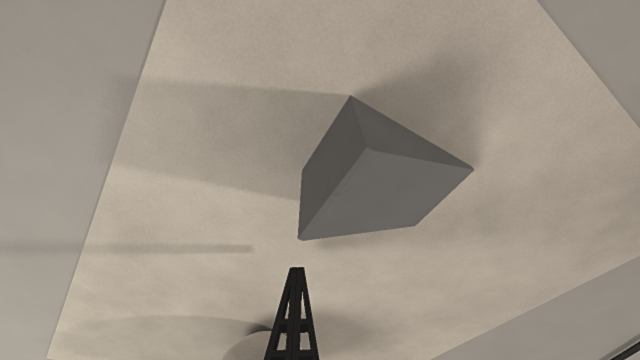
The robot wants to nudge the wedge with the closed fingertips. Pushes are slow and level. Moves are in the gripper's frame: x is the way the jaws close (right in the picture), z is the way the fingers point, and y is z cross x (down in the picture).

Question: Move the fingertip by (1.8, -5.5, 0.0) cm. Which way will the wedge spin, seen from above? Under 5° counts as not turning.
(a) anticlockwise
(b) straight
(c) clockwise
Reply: c
